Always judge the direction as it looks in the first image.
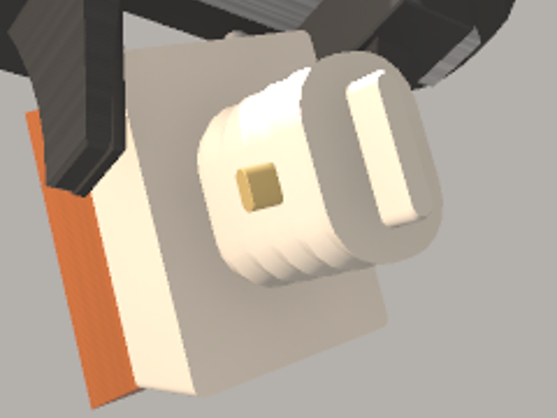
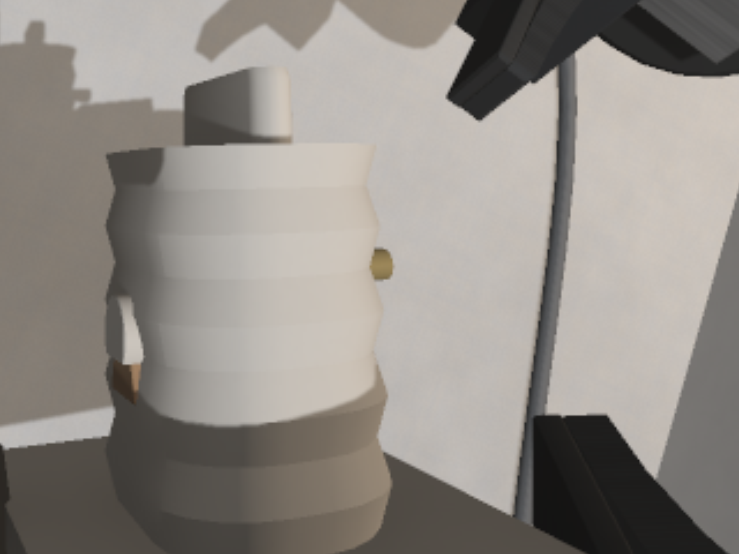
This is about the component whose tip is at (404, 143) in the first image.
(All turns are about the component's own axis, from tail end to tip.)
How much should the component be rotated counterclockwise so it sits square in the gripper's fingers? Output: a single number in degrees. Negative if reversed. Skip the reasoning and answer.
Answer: -24

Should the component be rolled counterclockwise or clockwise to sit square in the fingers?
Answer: Clockwise
